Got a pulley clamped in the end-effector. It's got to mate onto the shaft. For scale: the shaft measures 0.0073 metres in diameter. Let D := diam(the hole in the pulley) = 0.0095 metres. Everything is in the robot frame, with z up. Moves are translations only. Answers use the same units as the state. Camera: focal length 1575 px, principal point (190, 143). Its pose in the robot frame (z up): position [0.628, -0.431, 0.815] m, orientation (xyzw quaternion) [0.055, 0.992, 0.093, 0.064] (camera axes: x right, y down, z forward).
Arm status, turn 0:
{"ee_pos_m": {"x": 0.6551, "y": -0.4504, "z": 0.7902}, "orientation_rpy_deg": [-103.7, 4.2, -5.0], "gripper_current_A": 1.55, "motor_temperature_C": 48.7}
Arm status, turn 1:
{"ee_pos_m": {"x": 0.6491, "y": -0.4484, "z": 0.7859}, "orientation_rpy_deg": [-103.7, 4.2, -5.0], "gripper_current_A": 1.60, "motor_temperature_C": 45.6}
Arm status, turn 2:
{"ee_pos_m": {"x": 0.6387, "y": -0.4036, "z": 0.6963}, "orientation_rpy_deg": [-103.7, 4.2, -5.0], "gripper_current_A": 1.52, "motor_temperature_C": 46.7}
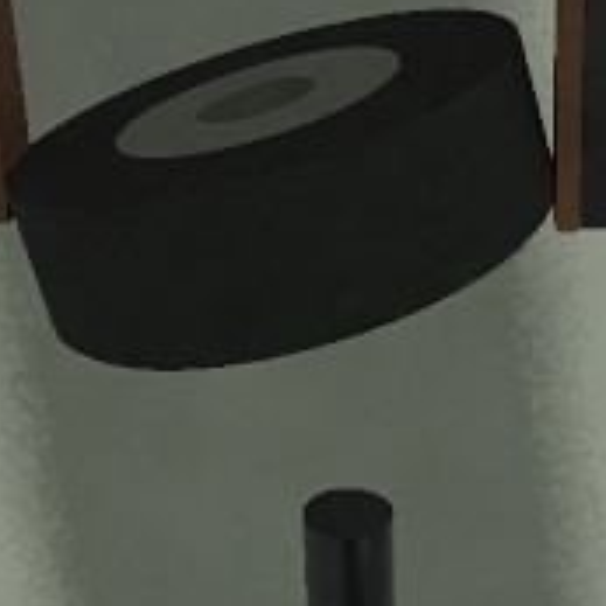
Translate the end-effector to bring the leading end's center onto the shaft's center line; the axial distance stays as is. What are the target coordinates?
{"x": 0.6359, "y": -0.4028, "z": 0.7004}
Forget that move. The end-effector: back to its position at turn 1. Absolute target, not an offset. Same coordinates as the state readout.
{"x": 0.6491, "y": -0.4484, "z": 0.7859}
